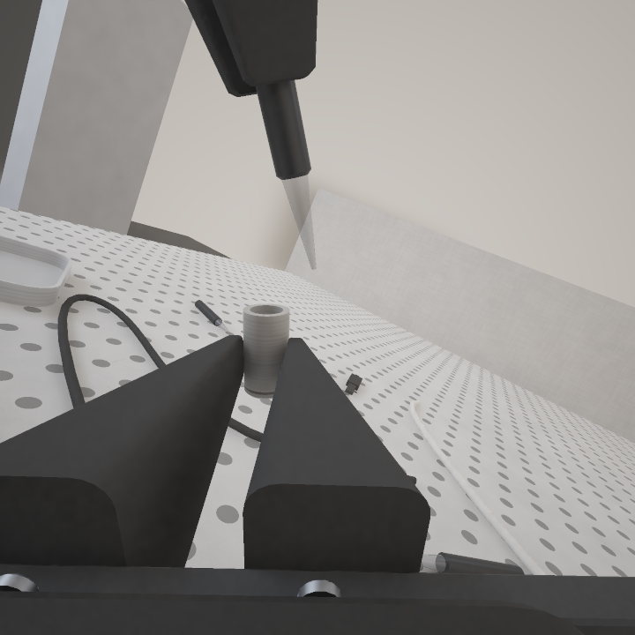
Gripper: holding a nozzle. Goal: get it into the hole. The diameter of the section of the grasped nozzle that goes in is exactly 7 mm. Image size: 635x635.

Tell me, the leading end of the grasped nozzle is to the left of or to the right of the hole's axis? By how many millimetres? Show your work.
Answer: Tip at [314, 268], hole at [266, 309]
Gap along the axis ≈ 15.7 mm
Pushed straight in, it lands at [311, 320]
Its miss has a component of 45.3 px to the right
Scale that way ≈ 3.2 px/mm
Offset = 45.3 / 3.2 = 14.2 mm
Answer: 14.2 mm right
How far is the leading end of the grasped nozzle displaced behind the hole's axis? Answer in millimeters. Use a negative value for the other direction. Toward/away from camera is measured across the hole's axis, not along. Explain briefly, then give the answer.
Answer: Tip at [314, 268], hole at [266, 309]
Gap along the axis ≈ 15.7 mm
Pushed straight in, it lands at [311, 320]
Its miss has a component of 10.1 px toward the viewer
Scale that way ≈ 0.92 px/mm
Offset = 10.1 / 0.92 = 11.0 mm
Answer: -11.0
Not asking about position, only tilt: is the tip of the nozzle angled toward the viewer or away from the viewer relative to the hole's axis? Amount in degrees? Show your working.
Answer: If it were straight, the nozzle would be seen about 81° from end-on
It's seen about 72° from end-on
Its rear end leans 81 - 72 = 9° toward the viewer, so its tip points away from the viewer
Answer: 9 degrees away
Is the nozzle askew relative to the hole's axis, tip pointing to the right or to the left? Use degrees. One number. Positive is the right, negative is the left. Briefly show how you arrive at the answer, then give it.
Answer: Tip at [314, 268]
30 mm back along its center line: [290, 156]
If it were straight, that would be at [319, 154]
The difference has a component of 29.1 px to the left
At about 3.91 px/mm, that's 29.1 / 3.91 = 7.4 mm
Its rear end leans asin(7.4 / 30) = 14° that way, so its tip points to the right
Answer: 14
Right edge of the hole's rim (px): [283, 310]
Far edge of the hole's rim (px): [267, 305]
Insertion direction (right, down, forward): [-0.05, 0.95, 0.31]
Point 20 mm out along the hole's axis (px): [266, 247]
